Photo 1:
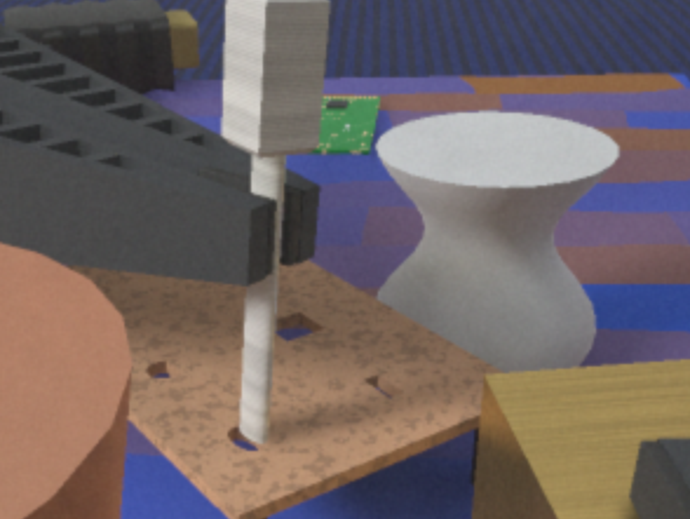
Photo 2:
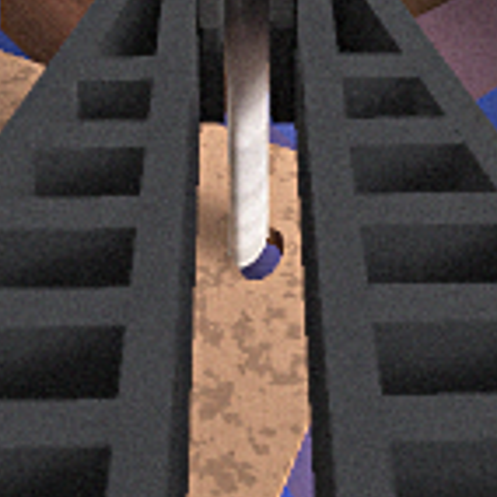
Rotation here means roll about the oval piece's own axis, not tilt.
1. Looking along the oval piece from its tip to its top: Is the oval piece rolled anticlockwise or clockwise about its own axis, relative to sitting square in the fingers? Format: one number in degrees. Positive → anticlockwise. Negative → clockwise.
22
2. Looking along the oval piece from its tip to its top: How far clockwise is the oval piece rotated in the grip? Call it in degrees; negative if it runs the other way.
-22
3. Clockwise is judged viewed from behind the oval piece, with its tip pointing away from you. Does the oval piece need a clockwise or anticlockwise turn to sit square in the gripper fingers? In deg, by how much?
22 degrees anticlockwise
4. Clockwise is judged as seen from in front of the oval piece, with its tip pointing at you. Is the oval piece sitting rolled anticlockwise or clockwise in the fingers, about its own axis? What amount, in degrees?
22 degrees anticlockwise
